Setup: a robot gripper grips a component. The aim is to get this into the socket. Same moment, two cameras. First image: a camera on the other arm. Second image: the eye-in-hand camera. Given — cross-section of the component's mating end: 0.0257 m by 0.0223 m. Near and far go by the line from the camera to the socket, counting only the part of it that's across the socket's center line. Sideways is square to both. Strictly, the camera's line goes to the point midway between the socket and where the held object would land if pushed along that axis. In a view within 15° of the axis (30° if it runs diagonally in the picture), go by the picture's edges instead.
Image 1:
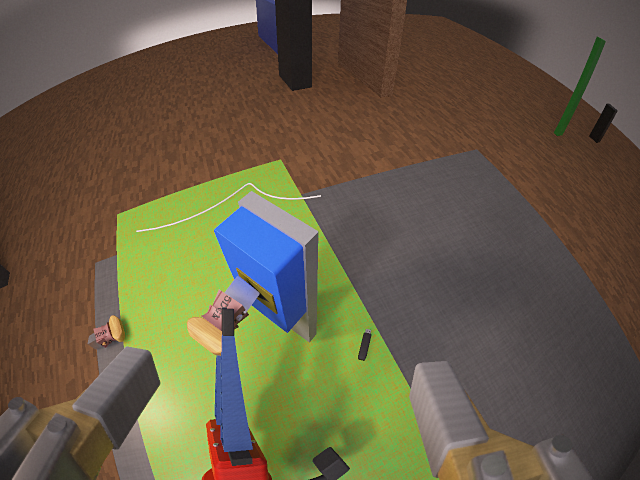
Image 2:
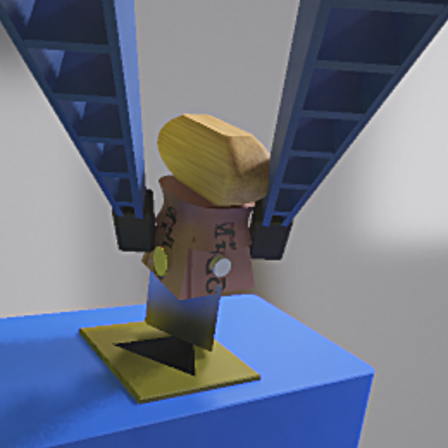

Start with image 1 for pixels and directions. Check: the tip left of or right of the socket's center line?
left

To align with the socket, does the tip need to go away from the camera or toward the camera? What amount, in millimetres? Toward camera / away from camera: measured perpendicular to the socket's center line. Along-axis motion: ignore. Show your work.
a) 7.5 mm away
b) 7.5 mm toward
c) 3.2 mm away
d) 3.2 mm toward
Image 1: tip at [247, 285], socket at [256, 292]
Image 2: tip at [189, 328], socket at [167, 350]
Let g be the gap along the axis, d the offset away from image 1's camera, and s the offset to the right in image 1
s ≈ -10.8 mm
In image 1 it looks 1.0 mm out along the axis: 0.97 g + 0.24 d = 1.0
In image 2 it looks 6.3 mm across the axis (right is positive): -0.99 d + 0.1 s = 6.3
Solving: g = 2.9 mm, d = -7.5 mm
Final answer: a

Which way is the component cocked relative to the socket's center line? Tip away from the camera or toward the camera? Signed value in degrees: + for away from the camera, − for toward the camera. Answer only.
-2

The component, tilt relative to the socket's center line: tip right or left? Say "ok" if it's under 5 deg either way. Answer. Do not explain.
left

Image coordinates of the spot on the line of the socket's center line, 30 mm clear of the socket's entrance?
[234, 315]

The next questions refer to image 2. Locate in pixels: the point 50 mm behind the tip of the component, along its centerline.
[208, 184]

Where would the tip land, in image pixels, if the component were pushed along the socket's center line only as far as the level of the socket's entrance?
[188, 337]

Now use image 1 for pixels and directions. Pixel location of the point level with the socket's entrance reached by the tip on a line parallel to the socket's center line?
[249, 282]

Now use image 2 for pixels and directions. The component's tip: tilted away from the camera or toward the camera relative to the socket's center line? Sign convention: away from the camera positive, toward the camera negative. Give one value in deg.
8

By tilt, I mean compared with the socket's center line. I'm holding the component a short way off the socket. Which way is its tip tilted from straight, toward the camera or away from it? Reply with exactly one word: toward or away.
away

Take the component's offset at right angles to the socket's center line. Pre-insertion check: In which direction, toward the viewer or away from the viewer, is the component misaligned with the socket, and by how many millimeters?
Away from the viewer, 11.7 mm
